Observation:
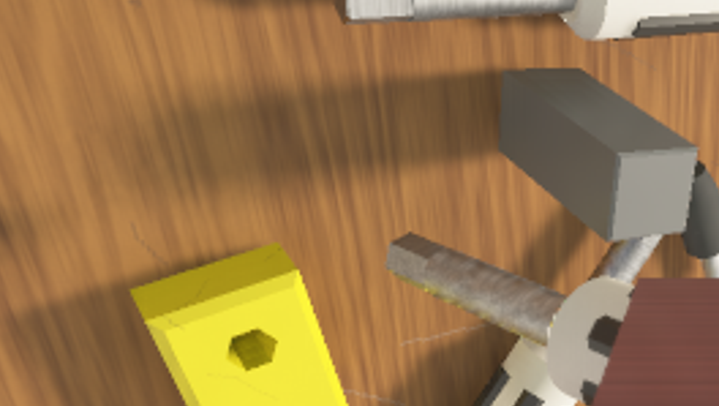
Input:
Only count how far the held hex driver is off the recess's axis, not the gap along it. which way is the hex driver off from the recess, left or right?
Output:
right

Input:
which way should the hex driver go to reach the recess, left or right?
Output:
left

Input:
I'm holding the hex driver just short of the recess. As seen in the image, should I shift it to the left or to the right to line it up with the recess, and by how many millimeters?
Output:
To the left, 27.6 mm

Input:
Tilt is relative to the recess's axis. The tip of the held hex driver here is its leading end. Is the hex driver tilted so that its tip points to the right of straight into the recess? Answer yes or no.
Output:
no

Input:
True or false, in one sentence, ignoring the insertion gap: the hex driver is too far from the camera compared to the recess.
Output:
False, it is not too far from the camera.
